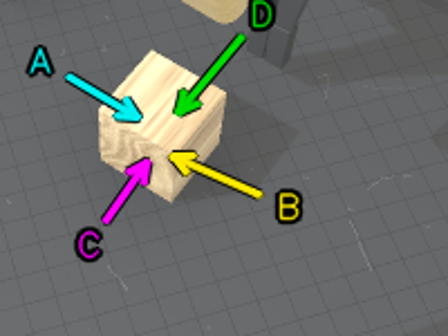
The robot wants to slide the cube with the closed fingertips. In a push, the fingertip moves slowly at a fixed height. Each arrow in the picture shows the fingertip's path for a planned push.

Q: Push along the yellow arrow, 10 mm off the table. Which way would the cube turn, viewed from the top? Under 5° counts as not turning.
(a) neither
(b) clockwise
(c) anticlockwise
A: b
